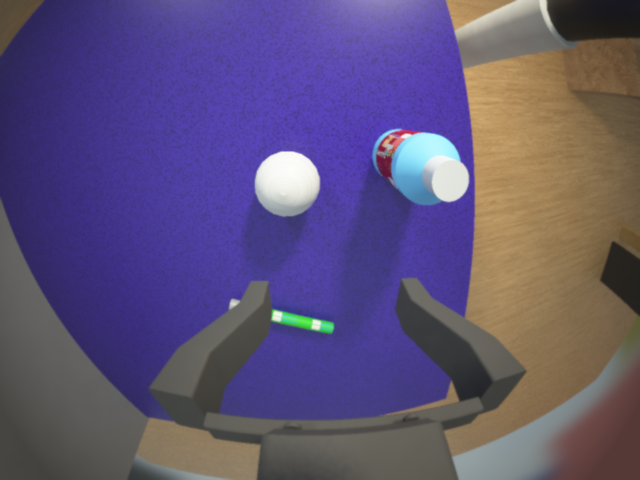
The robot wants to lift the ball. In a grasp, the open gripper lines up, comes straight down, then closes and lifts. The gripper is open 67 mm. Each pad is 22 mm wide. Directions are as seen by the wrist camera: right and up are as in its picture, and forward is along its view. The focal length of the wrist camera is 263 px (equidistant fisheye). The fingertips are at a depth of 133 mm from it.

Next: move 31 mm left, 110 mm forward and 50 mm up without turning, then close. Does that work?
No

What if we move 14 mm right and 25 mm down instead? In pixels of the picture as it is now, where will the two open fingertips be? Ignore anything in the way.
(298, 342) and (419, 336)

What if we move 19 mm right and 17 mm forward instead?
(308, 292) and (418, 288)

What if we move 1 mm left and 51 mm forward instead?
(282, 282) and (376, 280)

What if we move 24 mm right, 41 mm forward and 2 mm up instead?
(317, 282) and (413, 279)
